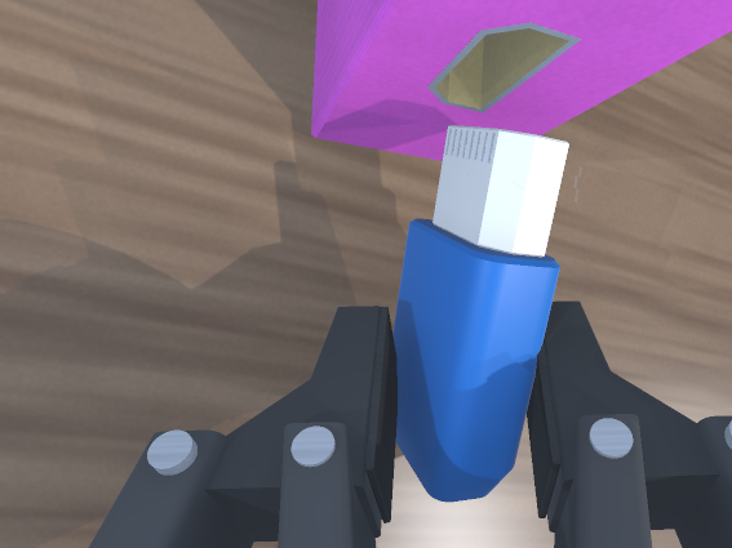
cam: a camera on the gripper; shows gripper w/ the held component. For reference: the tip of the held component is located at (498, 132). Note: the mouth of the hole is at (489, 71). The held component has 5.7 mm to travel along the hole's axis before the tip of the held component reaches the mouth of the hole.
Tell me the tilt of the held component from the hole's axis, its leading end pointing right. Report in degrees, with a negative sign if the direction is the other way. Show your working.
Leading end at (498, 132)
30 mm back along its center line: (458, 345)
If it were straight, that would be at (488, 361)
The difference has a component of 31.6 px left
At about 7.27 px/mm, that's 31.6 / 7.27 = 4.3 mm
Its tail end leans asin(4.3 / 30) = 8° that way, so its leading end points right
So: 8

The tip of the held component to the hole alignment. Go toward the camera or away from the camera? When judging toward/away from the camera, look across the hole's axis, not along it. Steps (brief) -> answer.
Leading end at (498, 132), hole at (489, 71)
Gap along the axis ≈ 5.7 mm
Pushed straight in, it lands at (500, 89)
Its miss has a component of 17.0 px away from the camera
Scale that way ≈ 3.57 px/mm
Offset = 17.0 / 3.57 = 4.8 mm
So: toward

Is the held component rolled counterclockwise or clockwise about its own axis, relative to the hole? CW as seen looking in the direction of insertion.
clockwise

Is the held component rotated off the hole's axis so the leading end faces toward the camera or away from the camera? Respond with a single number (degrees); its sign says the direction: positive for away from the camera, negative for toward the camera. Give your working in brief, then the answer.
If it were straight, the held component would be seen about 70° from end-on
It's seen about 87° from end-on
Its tail end leans 87 - 70 = 17° away from the camera, so its leading end points toward the camera
So: -17
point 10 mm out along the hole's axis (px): (485, 152)
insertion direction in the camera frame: [0.04, -1.00, 0.02]
